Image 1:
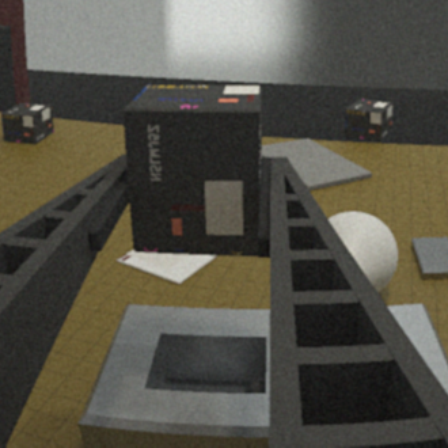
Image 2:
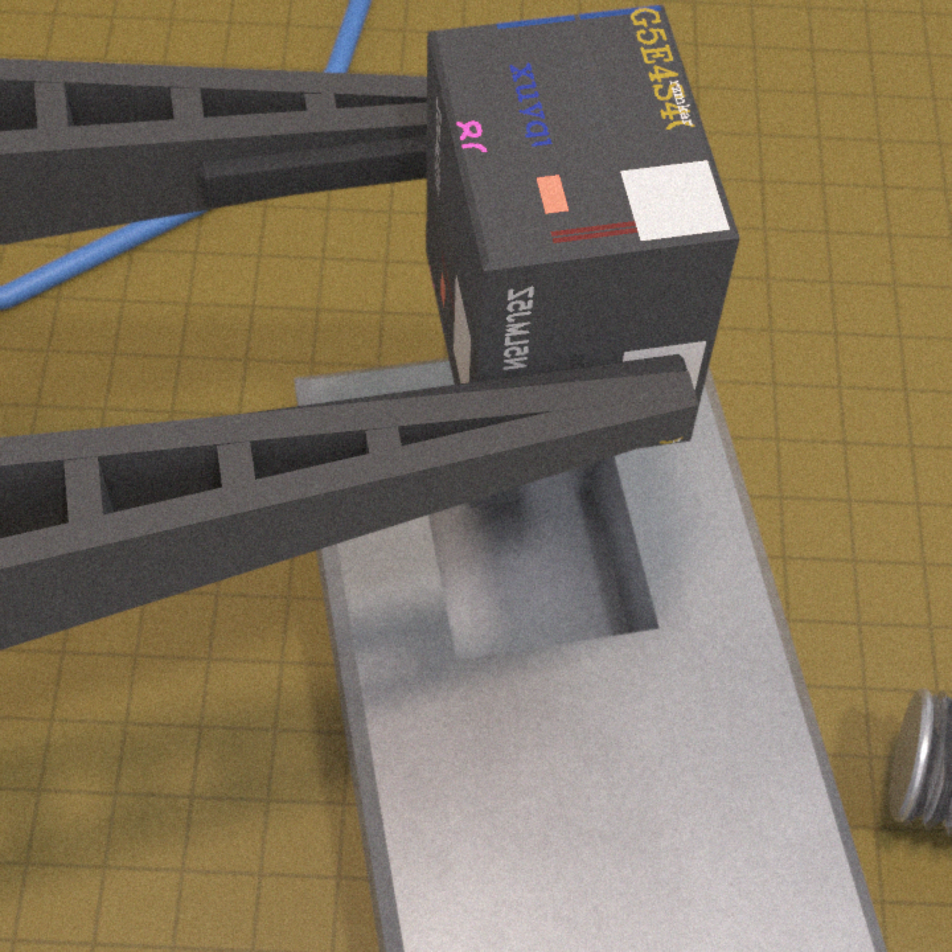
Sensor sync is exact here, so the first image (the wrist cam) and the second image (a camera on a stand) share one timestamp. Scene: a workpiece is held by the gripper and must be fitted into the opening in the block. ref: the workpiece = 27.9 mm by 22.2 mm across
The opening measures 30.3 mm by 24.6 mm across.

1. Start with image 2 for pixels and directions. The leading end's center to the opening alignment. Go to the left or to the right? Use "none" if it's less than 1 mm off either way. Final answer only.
none

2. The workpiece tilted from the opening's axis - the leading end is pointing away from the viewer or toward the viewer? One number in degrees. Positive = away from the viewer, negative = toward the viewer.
0

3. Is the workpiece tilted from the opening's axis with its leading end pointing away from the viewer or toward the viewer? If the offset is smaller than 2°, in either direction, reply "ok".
ok

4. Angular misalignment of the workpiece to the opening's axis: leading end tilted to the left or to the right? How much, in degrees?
0°

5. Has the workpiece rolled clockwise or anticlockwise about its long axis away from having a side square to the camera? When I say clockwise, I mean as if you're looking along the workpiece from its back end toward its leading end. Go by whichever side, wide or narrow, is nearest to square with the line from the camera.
Anticlockwise

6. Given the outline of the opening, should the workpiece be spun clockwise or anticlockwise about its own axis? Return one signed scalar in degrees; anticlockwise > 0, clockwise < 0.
0

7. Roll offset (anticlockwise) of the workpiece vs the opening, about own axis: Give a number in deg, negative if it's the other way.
0
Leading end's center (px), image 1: (201, 233)
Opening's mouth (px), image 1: (209, 362)
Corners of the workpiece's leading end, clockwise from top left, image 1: (154, 213), (259, 215), (257, 256), (136, 252)
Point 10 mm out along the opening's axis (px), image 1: (207, 333)
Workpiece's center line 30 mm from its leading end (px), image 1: (197, 111)
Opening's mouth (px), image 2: (533, 534)
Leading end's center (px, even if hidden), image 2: (553, 347)
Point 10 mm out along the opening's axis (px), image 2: (538, 493)
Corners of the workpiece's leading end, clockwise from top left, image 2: (432, 259), (623, 234), (682, 440), (477, 469)
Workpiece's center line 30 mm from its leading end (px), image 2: (575, 153)
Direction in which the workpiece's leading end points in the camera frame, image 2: [-0.03, 0.52, 0.86]
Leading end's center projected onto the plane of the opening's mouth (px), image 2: (532, 535)
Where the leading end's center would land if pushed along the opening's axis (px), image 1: (209, 362)
